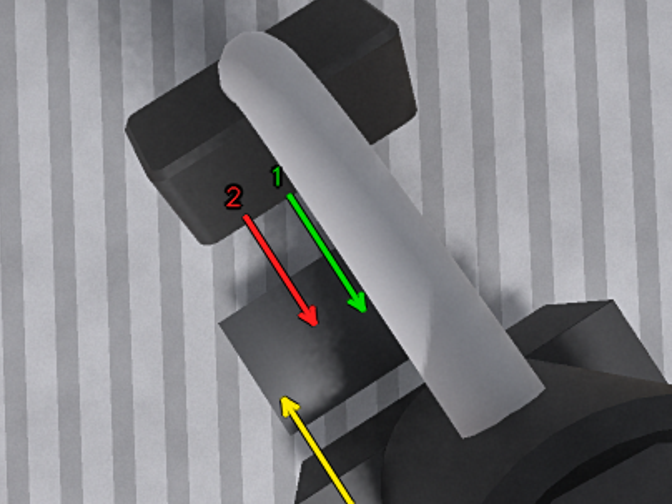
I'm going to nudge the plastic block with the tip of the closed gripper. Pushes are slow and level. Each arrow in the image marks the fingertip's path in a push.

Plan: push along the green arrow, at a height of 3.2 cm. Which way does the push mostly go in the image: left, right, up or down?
down

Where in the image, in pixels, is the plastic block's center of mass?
(320, 335)

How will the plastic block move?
It slides, and turns clockwise by about 35° (seen from above).
